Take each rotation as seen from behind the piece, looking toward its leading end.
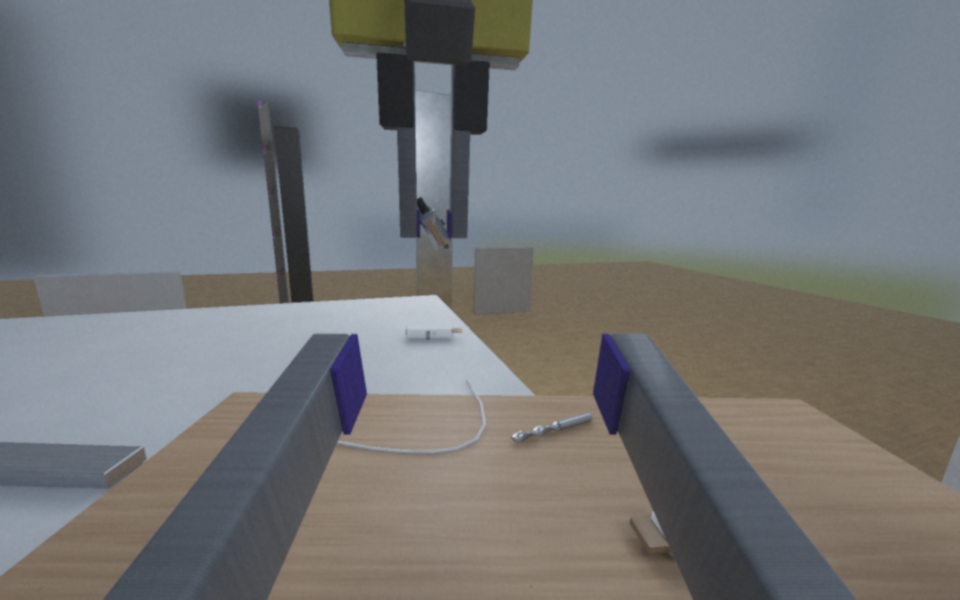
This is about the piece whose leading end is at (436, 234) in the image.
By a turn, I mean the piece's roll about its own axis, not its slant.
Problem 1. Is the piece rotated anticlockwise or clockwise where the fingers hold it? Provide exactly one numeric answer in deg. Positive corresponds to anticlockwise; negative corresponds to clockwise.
-31
